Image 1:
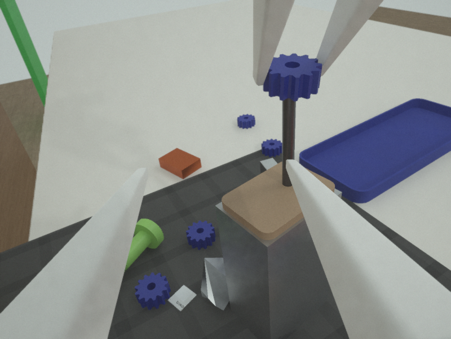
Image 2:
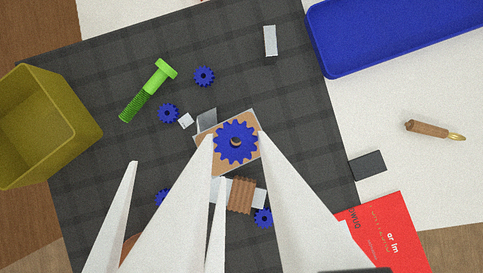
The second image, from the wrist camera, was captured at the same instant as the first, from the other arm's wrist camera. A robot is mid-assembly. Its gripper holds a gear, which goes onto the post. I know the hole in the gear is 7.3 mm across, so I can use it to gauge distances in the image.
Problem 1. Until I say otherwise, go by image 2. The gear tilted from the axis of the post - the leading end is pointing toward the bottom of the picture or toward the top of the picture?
up
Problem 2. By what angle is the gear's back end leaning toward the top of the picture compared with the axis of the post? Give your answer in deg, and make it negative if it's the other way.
-6
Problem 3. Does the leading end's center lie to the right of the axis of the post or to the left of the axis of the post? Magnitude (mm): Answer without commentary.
right, 0.1 mm
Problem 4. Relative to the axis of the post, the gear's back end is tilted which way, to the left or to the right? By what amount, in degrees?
right, 1°
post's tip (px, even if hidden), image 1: [289, 89]
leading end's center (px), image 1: [290, 87]
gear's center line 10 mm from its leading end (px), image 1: [292, 68]
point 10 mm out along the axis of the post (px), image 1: [289, 70]
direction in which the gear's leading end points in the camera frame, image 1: [0.06, 0.76, 0.65]
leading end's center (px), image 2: [236, 140]
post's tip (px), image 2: [236, 137]
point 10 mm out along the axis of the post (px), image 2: [235, 138]
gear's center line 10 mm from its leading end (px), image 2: [235, 142]
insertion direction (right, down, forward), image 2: [0.05, 0.00, 1.00]
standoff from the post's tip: 1.7 mm
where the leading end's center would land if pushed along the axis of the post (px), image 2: [236, 140]
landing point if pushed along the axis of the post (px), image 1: [290, 90]
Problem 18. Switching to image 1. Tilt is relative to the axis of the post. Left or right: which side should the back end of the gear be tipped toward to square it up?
Left
